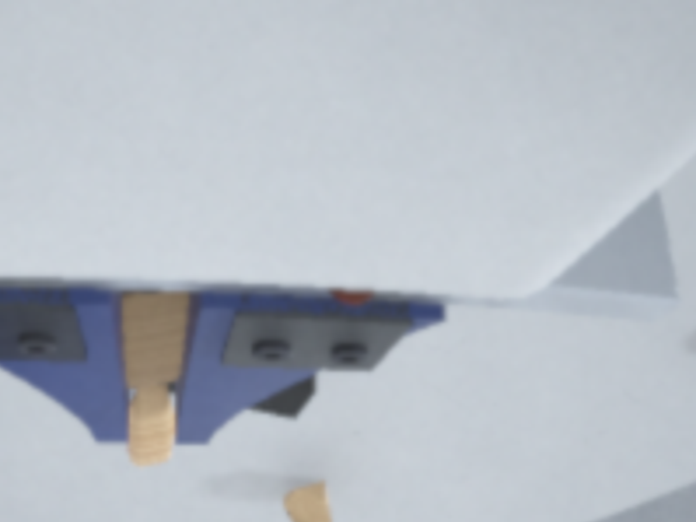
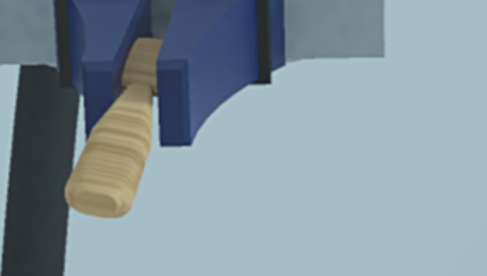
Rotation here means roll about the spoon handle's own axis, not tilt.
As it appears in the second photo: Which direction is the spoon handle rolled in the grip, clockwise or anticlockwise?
Clockwise

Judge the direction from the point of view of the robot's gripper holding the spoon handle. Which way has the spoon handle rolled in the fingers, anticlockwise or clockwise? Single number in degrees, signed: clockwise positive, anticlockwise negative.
-13
